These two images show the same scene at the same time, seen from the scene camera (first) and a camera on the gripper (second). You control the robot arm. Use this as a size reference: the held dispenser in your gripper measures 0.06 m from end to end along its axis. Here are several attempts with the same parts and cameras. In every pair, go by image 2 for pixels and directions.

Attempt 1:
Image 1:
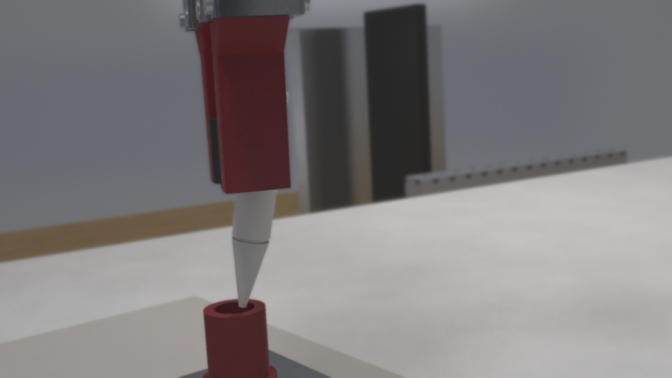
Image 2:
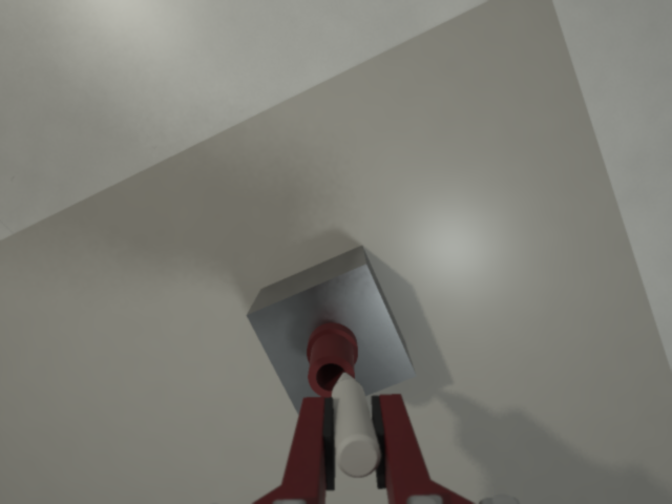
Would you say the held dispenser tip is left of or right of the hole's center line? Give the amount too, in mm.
5.0 mm right
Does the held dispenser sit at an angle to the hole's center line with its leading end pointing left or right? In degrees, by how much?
2 degrees left
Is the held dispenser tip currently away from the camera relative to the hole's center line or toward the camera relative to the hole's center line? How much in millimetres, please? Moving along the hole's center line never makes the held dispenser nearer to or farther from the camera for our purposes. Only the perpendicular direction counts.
1.8 mm toward
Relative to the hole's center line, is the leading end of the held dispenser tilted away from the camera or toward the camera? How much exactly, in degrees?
11 degrees away
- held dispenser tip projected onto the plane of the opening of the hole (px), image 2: (344, 373)

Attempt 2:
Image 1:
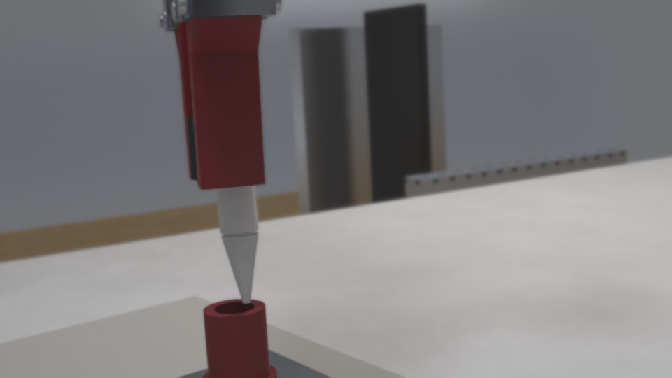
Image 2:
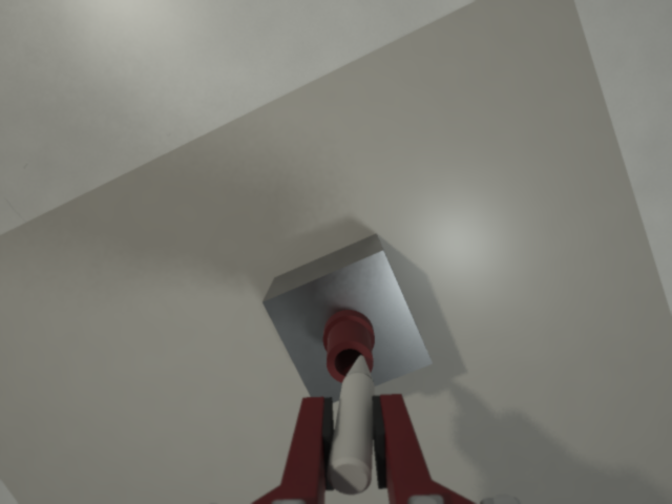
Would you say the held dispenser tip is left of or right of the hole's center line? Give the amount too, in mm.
4.3 mm right
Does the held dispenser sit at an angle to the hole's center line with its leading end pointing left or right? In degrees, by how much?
5 degrees right
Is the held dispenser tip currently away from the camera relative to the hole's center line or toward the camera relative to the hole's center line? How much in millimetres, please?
2.8 mm toward
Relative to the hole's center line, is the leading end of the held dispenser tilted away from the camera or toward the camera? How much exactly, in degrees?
0 degrees
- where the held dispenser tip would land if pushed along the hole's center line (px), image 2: (361, 355)

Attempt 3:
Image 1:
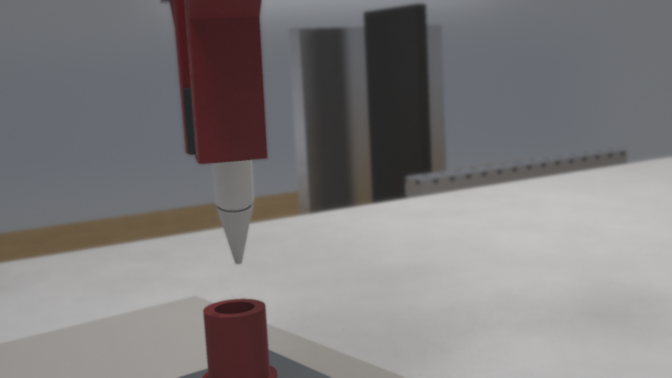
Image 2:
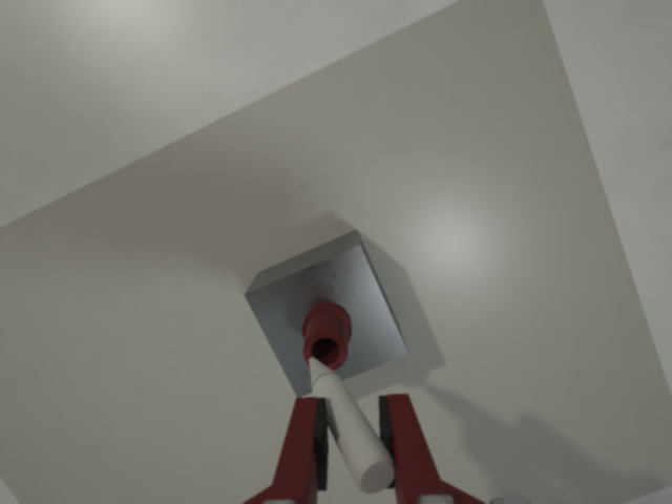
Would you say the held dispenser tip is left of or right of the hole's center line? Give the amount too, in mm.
4.6 mm left
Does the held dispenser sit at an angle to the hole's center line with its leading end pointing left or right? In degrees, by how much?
19 degrees left
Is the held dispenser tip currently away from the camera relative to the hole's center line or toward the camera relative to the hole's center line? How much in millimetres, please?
2.0 mm toward
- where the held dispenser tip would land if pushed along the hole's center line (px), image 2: (314, 345)

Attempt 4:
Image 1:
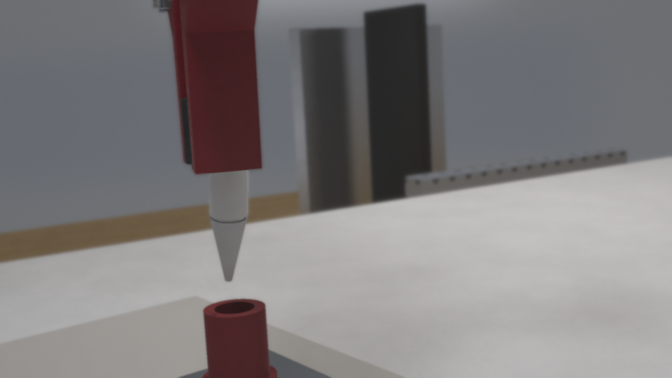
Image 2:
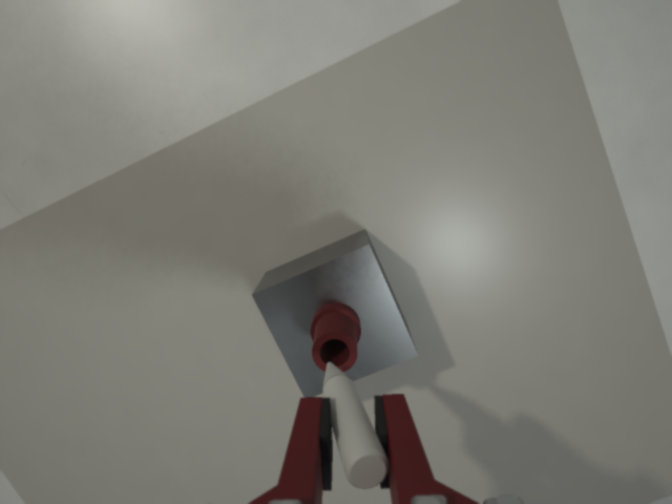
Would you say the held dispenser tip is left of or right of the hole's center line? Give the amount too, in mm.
1.6 mm left
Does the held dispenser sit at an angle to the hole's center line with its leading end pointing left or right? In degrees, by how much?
10 degrees left
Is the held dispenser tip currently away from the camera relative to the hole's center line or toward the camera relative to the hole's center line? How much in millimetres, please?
1.0 mm away
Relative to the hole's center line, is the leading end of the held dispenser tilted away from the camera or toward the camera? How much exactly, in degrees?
4 degrees away
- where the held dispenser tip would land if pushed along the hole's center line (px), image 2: (330, 355)
